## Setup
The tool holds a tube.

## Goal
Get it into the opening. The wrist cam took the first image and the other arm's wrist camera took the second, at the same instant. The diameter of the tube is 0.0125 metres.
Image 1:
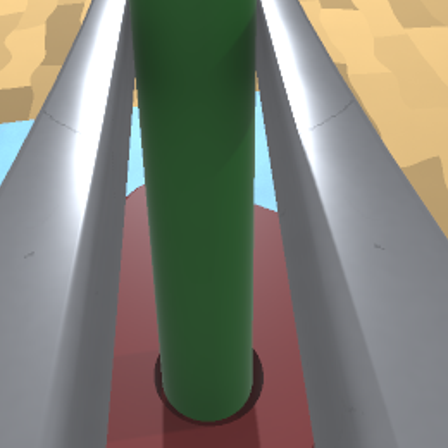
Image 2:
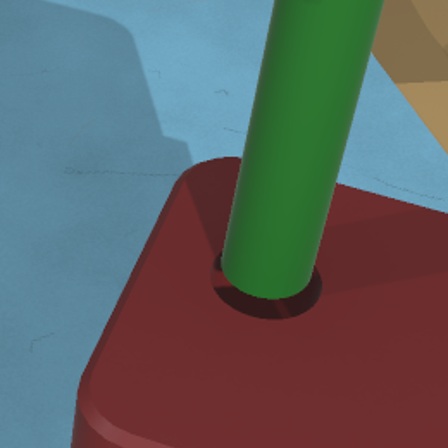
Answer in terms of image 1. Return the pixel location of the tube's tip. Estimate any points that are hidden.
(206, 378)
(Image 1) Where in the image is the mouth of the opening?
(208, 373)
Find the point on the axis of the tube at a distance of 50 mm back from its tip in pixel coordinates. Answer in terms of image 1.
(195, 80)
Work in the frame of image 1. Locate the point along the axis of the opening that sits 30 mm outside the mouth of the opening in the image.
(202, 218)
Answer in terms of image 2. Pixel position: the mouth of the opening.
(265, 279)
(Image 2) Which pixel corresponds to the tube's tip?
(266, 266)
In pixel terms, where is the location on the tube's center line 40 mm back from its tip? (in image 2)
(323, 25)
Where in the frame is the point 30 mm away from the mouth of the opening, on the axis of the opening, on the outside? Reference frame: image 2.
(306, 106)
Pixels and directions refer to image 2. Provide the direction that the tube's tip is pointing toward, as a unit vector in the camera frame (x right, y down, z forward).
[-0.03, 0.65, 0.76]
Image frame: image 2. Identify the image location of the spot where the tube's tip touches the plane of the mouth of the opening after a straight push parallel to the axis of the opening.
(265, 271)
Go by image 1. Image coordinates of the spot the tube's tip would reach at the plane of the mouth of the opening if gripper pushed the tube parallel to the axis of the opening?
(207, 382)
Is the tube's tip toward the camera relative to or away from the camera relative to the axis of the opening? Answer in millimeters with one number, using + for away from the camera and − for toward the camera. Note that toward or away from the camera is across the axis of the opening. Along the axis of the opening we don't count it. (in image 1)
-1.4
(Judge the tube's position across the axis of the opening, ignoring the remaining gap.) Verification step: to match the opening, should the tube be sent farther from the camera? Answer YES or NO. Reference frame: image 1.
YES
